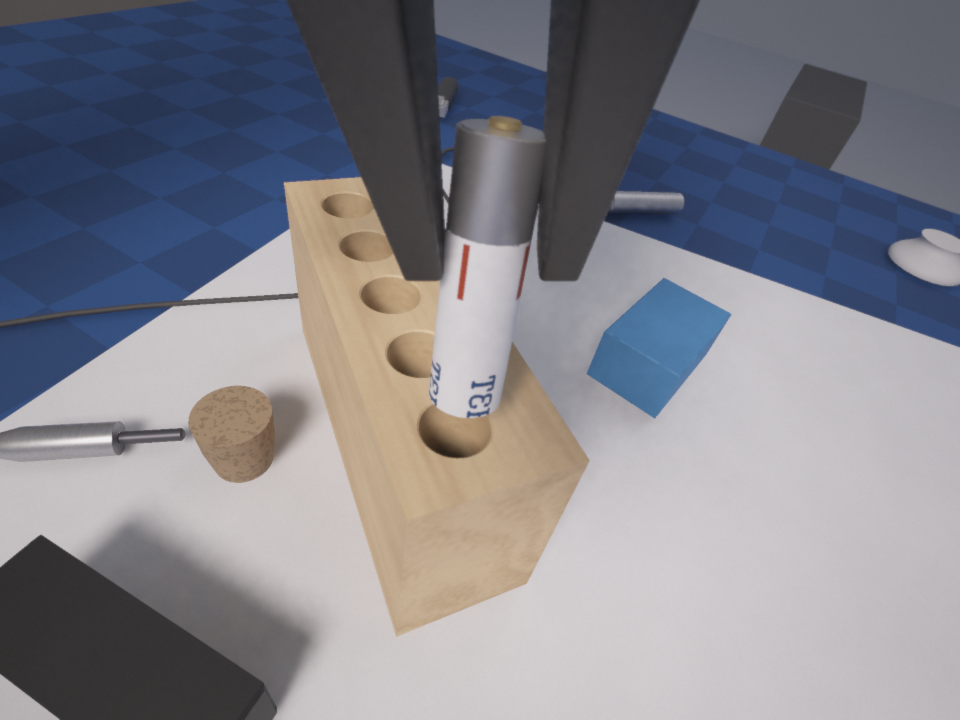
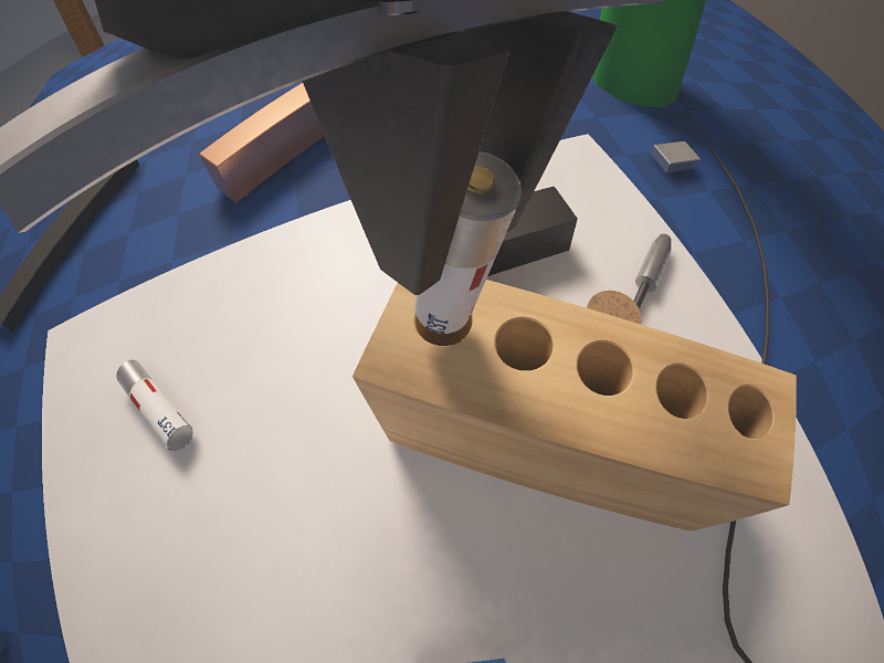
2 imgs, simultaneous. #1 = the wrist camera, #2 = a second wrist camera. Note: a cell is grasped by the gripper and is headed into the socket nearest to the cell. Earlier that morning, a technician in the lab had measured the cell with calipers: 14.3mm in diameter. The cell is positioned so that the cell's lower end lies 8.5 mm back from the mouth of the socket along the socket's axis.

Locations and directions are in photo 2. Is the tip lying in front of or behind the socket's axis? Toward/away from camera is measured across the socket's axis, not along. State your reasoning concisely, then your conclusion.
Photo 2: tip at (443, 307), socket at (443, 319)
Photo 1: tip at (464, 396), socket at (455, 425)
Let g be the gap along the axis, d the offset away from photo 2's camera, and s the offset to the right in photo 2
s ≈ 0.1 mm
In photo 2 it looks 3.1 mm out along the axis: 0.5 g + 0.87 d = 3.1
In photo 1 it looks 6.1 mm out along the axis: 0.61 g - 0.65 d + 0.46 s = 6.1
Solving: g = 8.5 mm, d = -1.3 mm
Answer: In front
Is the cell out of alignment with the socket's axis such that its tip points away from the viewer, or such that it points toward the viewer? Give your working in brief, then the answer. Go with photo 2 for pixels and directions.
If it were straight, the cell would be seen about 32° from end-on
It's seen about 24° from end-on
Its top leans 32 - 24 = 8° toward the viewer, so its tip points away from the viewer
Answer: Away
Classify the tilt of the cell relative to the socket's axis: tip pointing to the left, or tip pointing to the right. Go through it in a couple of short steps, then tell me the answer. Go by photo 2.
Tip at (443, 307)
50 mm back along its center line: (478, 182)
If it were straight, that would be at (428, 150)
The difference has a component of 44.9 px to the right
At about 6.23 px/mm, that's 44.9 / 6.23 = 7.2 mm
Its top leans asin(7.2 / 50) = 8° that way, so its tip points to the left
Answer: Left
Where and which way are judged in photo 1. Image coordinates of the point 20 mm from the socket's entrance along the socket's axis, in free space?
(467, 359)
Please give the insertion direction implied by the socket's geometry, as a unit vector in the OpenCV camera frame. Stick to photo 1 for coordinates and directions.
[-0.14, 0.70, 0.70]
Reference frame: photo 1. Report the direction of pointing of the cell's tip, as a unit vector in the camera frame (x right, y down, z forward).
[-0.13, 0.83, 0.54]
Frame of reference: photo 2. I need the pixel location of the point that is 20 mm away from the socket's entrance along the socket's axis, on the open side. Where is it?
(439, 276)
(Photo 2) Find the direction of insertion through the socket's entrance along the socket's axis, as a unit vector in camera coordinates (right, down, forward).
[0.05, 0.48, 0.88]
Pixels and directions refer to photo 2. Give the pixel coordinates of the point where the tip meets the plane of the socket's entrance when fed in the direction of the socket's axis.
(444, 324)
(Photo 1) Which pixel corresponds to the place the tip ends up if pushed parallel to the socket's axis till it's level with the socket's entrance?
(459, 422)
